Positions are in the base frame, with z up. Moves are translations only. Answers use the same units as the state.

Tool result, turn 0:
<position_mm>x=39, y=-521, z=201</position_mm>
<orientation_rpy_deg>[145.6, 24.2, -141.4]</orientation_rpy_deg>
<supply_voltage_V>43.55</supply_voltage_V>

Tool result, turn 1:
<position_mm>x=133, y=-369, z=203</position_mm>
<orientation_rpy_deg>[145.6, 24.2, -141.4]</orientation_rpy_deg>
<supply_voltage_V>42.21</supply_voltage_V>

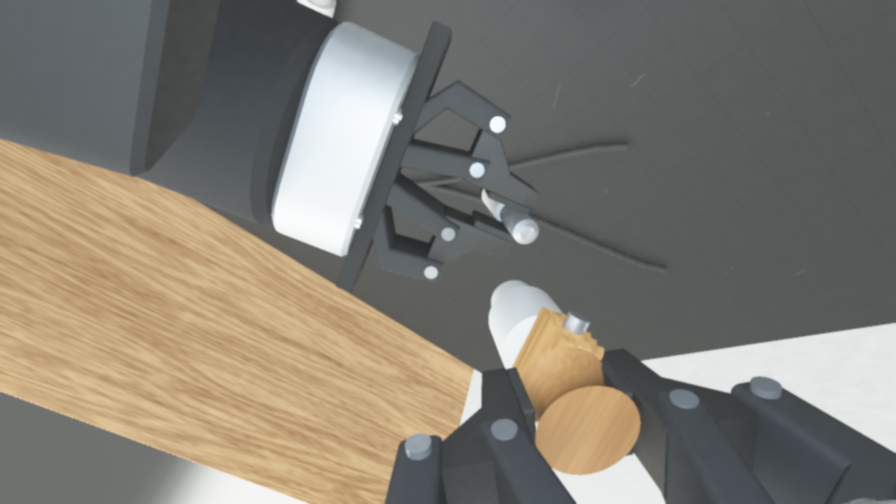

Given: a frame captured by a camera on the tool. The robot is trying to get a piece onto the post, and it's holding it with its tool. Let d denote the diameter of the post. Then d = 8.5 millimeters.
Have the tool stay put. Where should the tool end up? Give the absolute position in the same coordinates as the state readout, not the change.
x=133, y=-369, z=203
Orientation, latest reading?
[145.6, 24.2, -141.4]
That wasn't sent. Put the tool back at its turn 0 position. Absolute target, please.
x=39, y=-521, z=201
